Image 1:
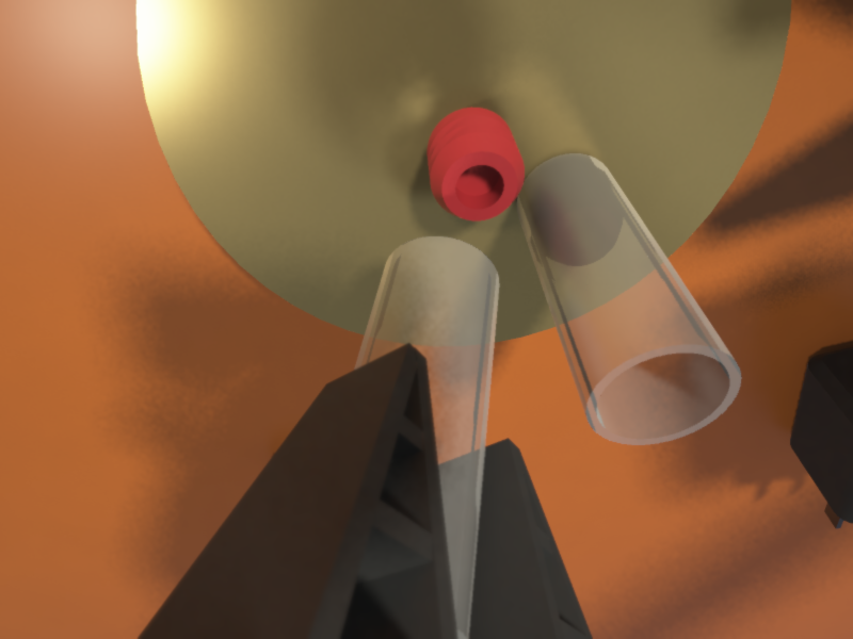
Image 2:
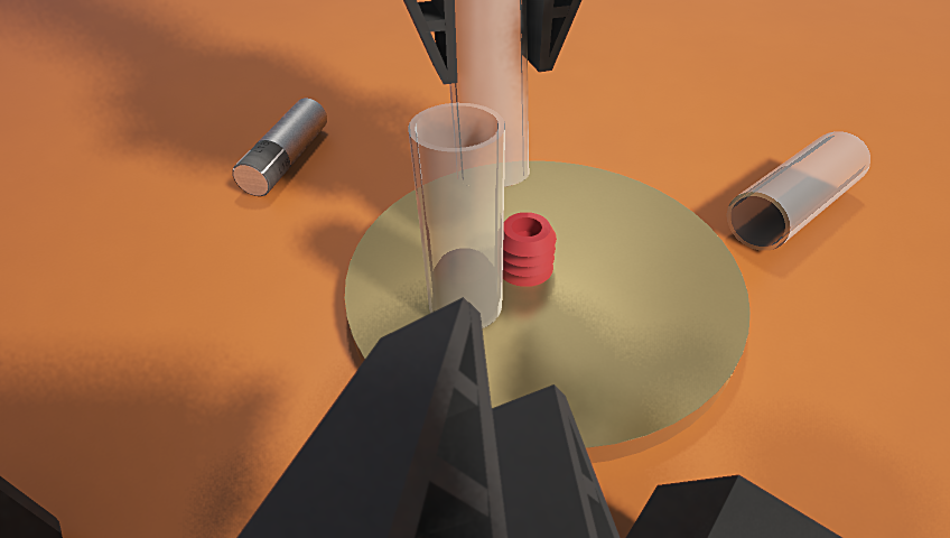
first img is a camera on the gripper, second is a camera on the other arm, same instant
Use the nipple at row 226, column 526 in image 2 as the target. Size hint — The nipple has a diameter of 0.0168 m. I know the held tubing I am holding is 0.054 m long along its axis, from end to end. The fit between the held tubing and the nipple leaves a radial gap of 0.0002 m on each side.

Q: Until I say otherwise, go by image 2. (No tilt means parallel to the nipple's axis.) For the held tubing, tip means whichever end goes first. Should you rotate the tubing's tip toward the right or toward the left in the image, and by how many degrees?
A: Toward the left, 3°
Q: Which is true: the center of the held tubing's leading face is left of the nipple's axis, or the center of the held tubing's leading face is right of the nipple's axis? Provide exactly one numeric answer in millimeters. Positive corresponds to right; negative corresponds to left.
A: -10
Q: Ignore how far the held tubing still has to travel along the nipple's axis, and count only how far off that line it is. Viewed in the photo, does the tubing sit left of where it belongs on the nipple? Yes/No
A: Yes
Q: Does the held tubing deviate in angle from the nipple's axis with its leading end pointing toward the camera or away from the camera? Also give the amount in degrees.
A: 13 deg toward
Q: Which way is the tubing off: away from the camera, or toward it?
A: away
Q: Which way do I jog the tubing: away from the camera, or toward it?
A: toward
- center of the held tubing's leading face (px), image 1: (441, 280)
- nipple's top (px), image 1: (479, 187)
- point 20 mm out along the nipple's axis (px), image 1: (496, 253)
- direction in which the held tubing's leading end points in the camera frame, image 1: [0.15, -0.73, 0.66]
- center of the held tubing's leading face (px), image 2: (493, 174)
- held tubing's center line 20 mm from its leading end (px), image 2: (489, 101)
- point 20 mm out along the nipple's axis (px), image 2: (530, 164)
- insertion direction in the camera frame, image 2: [0.02, 0.72, 0.69]
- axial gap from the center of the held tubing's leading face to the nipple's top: 10 mm
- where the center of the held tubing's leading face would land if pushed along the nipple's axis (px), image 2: (492, 203)
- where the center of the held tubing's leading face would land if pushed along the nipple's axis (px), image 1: (437, 249)
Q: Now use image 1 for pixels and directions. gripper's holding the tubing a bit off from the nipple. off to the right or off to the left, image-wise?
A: to the left
